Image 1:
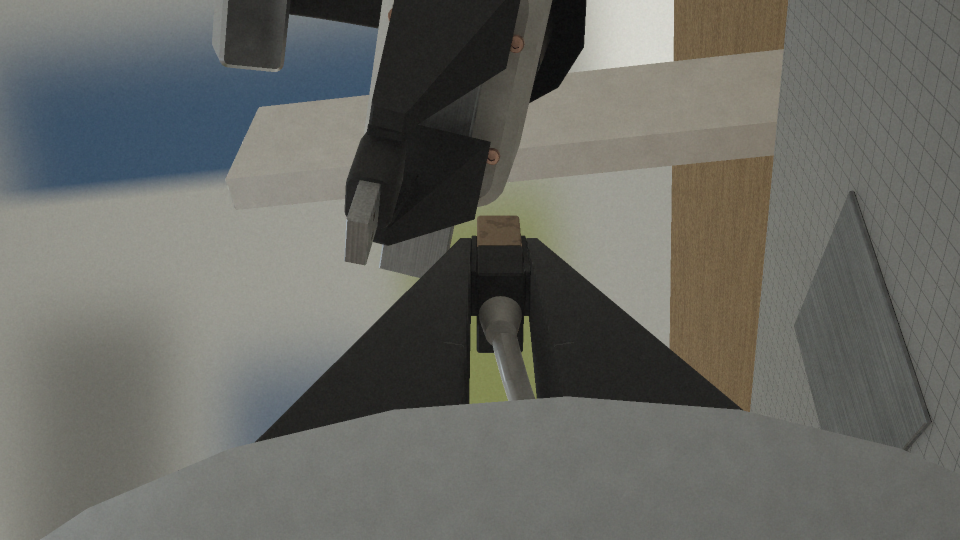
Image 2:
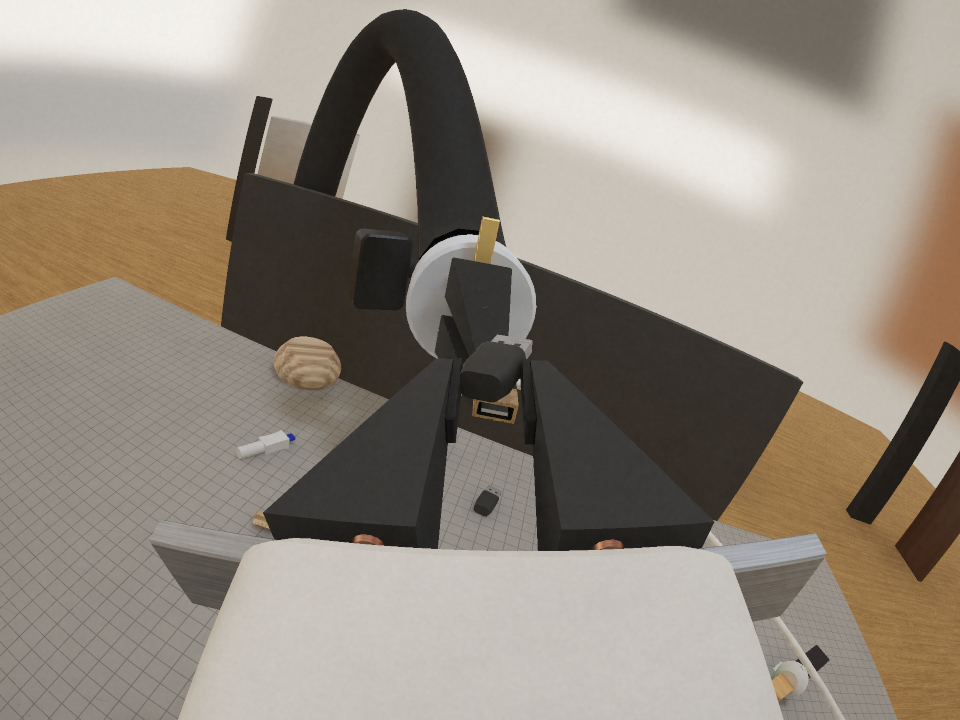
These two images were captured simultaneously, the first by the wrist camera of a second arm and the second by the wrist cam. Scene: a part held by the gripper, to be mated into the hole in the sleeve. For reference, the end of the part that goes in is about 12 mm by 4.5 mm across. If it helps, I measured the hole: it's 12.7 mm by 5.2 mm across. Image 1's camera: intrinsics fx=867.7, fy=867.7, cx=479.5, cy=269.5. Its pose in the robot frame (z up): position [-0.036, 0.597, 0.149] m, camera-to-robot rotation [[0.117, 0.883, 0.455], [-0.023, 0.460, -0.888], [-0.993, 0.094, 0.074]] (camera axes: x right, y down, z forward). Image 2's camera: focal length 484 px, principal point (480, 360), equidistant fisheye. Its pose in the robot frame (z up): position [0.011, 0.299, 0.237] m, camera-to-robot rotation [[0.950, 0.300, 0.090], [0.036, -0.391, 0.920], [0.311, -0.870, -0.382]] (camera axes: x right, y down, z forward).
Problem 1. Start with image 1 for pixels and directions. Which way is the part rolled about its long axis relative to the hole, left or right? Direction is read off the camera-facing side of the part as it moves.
right
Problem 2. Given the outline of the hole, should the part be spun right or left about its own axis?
left
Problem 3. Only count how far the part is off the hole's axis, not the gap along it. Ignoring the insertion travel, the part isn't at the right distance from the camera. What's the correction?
Bring it closer to the camera.
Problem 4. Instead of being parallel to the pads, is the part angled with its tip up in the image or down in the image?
down
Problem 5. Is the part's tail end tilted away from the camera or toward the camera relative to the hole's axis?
toward
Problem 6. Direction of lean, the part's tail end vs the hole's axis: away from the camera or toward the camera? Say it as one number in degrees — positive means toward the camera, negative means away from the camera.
+19
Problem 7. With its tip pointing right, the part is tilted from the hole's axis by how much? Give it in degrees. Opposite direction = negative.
-4
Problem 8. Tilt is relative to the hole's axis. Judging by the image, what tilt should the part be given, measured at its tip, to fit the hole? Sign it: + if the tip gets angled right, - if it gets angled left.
4°
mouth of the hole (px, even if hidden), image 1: (497, 251)
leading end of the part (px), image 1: (356, 243)
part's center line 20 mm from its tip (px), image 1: (376, 178)
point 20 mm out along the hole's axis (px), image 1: (496, 210)
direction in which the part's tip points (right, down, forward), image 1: [-0.11, 0.71, -0.70]
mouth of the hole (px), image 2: (495, 411)
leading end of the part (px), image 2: (514, 343)
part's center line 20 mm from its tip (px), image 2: (494, 368)
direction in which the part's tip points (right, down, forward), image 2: [0.35, -0.39, 0.85]
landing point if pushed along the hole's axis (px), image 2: (513, 338)
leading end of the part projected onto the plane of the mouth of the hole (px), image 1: (353, 253)
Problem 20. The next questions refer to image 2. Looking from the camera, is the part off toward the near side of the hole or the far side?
Near side
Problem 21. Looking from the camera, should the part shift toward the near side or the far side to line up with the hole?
Far side
